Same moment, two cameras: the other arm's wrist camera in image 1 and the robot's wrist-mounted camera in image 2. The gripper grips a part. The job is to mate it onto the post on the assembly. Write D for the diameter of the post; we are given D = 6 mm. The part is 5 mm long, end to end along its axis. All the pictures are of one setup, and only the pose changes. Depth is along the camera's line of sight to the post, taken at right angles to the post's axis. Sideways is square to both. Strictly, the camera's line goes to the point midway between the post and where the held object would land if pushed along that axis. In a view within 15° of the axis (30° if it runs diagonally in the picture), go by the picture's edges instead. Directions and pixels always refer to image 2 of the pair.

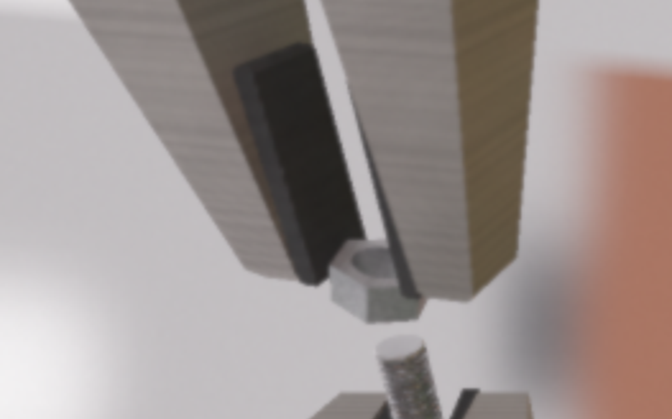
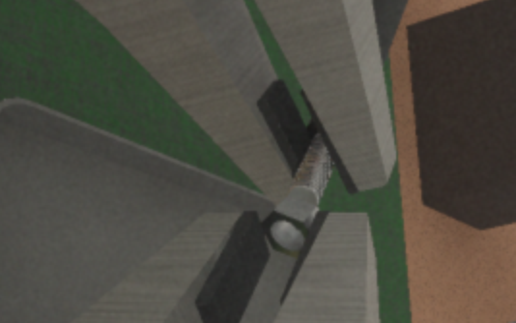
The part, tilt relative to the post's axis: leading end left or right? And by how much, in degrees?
14.2 degrees right
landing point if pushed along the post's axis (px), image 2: (310, 201)
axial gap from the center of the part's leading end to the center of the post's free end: 5.6 mm

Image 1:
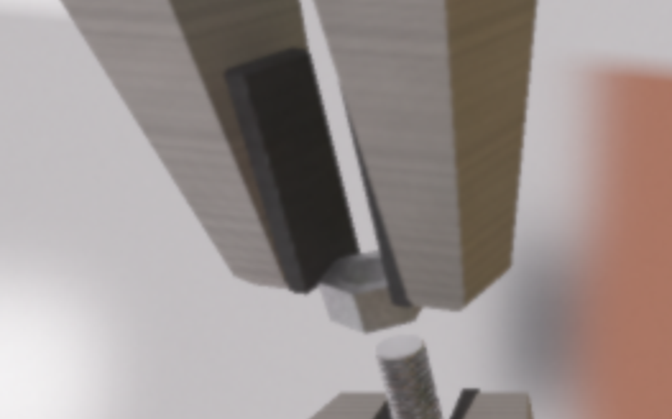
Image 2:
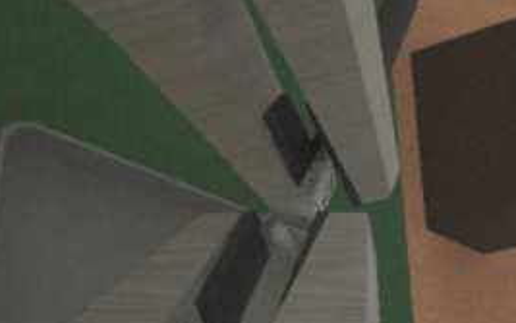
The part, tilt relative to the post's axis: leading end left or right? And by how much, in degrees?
1.0 degrees right
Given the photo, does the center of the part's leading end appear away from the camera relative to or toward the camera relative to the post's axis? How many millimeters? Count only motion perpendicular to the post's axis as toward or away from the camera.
1.3 mm toward
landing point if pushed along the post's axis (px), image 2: (305, 203)
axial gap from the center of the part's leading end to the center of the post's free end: 5.4 mm

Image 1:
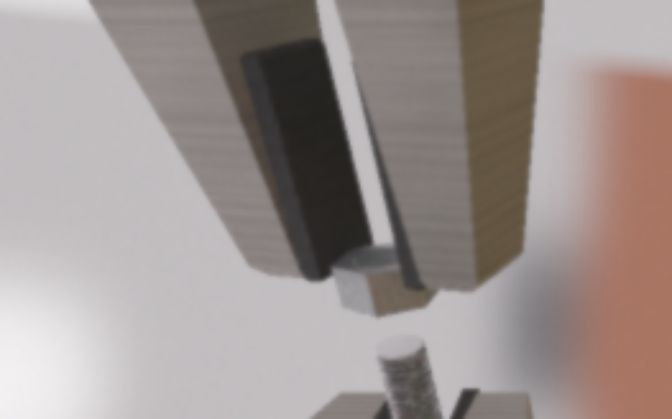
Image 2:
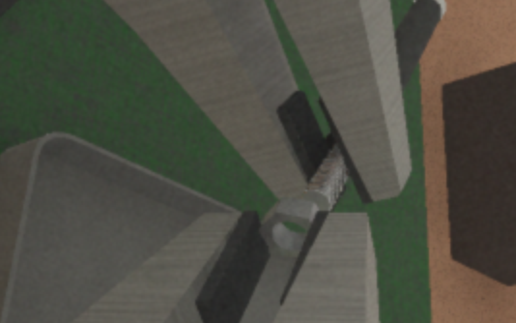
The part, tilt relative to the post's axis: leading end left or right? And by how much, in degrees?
4.4 degrees left
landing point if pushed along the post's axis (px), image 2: (308, 200)
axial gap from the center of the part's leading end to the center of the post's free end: 6.5 mm
